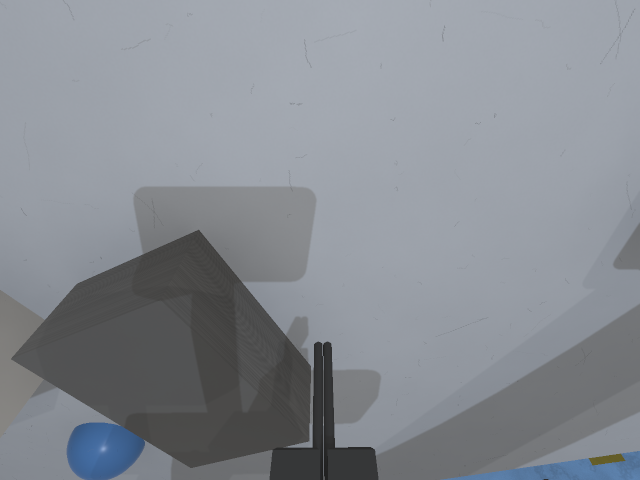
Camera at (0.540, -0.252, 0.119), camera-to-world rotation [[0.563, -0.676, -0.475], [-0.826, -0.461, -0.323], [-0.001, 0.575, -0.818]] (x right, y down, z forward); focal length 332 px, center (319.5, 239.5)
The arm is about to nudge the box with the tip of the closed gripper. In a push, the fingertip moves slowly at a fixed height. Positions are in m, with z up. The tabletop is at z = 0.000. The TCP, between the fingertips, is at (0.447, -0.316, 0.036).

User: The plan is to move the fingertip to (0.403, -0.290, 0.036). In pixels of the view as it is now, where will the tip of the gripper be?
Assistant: (215, 383)

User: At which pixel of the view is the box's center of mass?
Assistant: (194, 363)

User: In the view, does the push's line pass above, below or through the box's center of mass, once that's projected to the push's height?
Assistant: Through it

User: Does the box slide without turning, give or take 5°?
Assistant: Yes

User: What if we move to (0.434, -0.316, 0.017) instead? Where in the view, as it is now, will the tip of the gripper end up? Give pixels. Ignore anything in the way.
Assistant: (306, 331)

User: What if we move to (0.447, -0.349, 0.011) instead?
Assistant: (377, 332)

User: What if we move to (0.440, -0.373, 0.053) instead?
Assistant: (425, 443)
